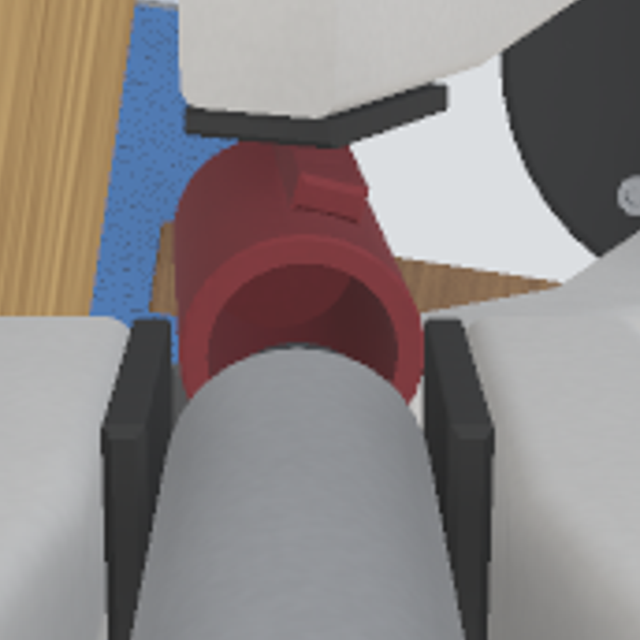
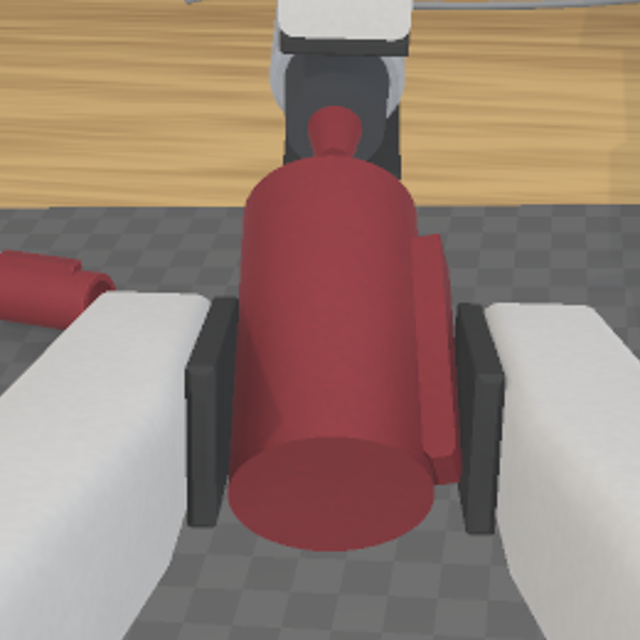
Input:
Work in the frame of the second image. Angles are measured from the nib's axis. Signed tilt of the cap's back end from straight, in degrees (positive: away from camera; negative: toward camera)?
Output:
+4°
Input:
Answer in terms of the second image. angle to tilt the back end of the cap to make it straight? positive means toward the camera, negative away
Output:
+4°
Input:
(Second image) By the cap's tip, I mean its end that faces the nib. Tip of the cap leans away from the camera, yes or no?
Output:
No
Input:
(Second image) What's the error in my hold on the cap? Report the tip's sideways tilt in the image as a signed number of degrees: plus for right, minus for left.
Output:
-2°
